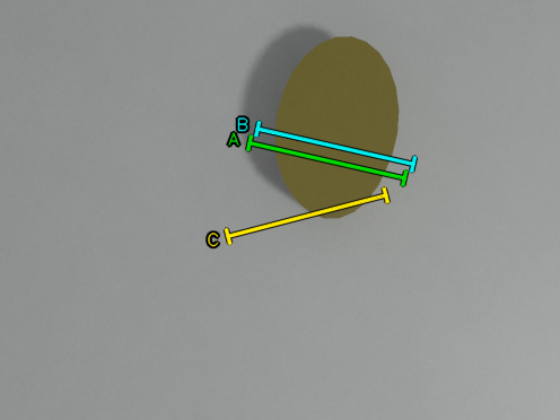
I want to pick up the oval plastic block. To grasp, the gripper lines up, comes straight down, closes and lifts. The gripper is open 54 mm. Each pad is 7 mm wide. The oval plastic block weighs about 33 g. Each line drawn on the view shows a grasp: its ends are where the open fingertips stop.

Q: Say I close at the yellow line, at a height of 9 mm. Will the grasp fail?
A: Yes.
